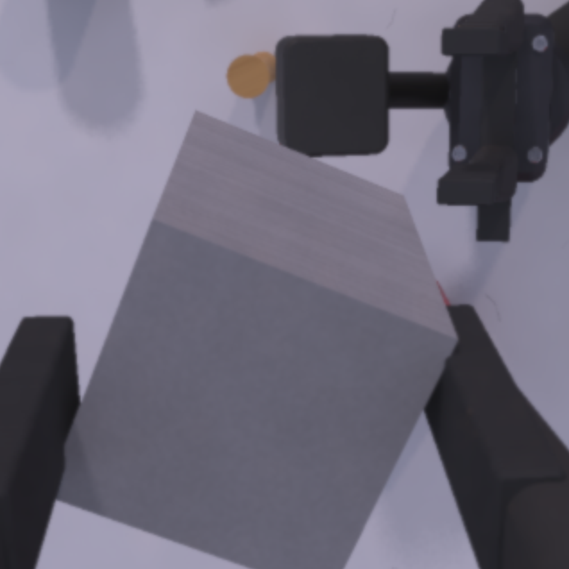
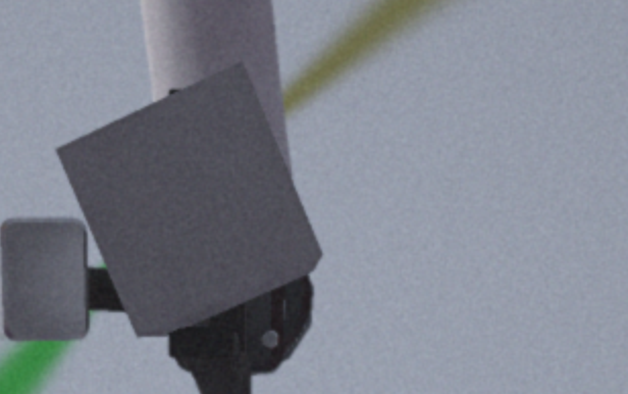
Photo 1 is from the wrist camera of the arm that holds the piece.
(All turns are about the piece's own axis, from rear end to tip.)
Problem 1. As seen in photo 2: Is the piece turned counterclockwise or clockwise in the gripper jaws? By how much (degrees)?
23° counterclockwise
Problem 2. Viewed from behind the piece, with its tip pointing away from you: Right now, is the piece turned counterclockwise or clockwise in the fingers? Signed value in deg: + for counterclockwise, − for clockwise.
-23
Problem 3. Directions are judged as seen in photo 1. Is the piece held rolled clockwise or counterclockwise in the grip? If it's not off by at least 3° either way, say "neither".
clockwise
